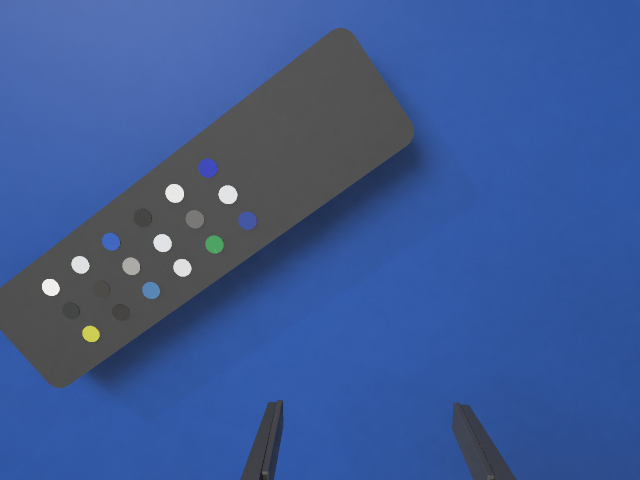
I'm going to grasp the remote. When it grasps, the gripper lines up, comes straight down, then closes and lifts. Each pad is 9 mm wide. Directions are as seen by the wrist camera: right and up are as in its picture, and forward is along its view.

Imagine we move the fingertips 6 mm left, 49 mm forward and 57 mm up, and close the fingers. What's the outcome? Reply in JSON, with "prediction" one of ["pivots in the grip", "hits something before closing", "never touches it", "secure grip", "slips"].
{"prediction": "hits something before closing"}

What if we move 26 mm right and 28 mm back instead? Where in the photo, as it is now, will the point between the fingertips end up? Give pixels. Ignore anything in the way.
(493, 461)

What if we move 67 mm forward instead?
(351, 355)

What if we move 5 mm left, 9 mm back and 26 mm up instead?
(351, 329)

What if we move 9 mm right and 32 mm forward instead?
(381, 379)
